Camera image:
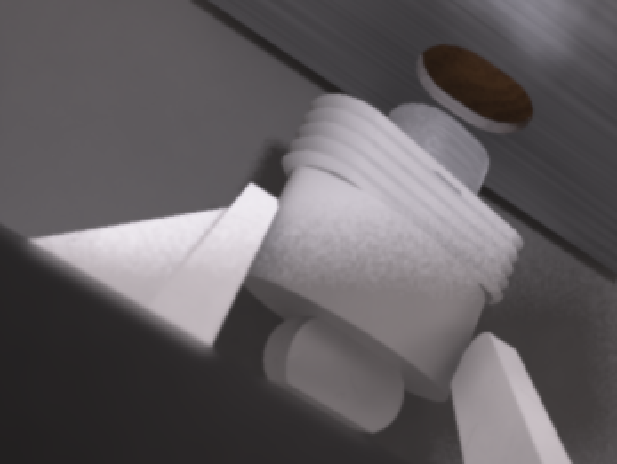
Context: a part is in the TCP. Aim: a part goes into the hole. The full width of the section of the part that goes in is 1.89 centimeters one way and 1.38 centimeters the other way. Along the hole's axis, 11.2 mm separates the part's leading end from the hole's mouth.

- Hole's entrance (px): (474, 91)
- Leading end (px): (440, 138)
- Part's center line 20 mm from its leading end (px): (393, 243)
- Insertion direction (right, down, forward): [0.43, -0.82, 0.39]
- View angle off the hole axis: 53°
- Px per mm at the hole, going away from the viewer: 3.7
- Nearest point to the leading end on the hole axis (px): (447, 141)
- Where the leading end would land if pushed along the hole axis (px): (467, 88)
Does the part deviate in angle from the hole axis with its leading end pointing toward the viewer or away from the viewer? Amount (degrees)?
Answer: 4° toward
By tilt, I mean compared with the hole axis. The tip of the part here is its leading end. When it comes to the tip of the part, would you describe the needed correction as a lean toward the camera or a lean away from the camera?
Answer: Away
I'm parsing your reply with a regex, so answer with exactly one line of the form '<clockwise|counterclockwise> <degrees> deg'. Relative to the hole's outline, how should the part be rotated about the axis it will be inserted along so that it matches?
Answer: counterclockwise 21 deg
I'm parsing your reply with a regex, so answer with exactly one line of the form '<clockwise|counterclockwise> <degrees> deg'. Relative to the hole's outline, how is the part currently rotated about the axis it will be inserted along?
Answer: clockwise 21 deg
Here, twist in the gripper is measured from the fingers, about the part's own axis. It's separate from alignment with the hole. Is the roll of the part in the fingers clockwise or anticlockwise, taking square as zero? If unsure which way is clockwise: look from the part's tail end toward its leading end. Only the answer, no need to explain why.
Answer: Clockwise
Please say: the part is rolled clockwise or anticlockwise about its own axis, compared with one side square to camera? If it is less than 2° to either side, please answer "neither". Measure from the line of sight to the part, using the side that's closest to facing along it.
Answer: Clockwise
